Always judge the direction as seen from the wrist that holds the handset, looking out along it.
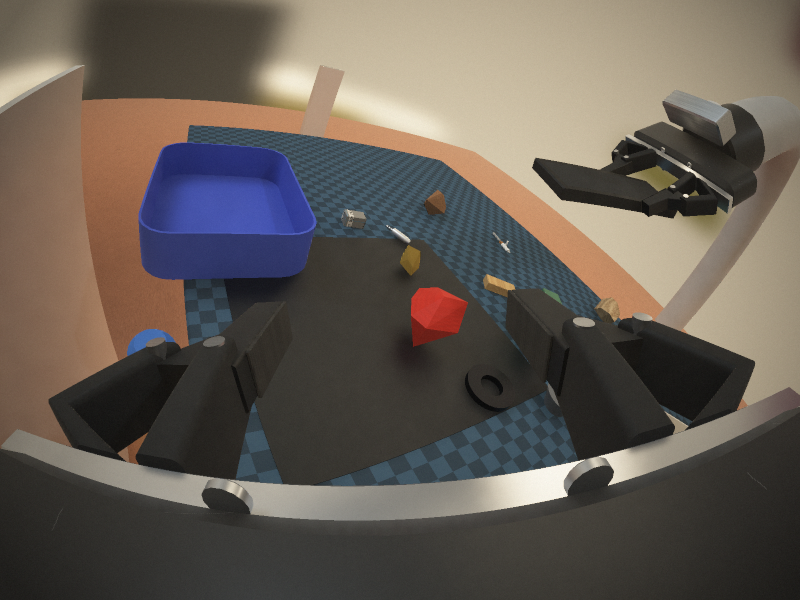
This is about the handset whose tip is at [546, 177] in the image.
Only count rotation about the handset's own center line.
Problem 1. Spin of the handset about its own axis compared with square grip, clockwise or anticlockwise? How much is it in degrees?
Anticlockwise, 5°
